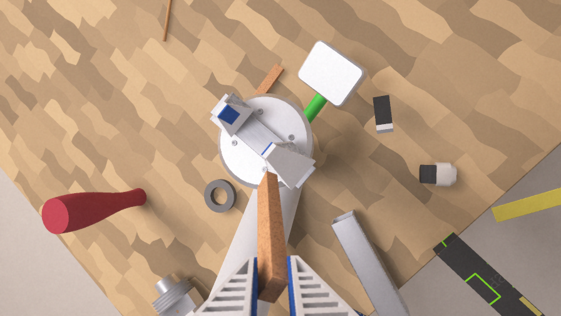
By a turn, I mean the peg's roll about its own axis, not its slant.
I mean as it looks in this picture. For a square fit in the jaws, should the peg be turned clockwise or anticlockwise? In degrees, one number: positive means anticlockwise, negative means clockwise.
26.2
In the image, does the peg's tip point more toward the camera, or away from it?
away
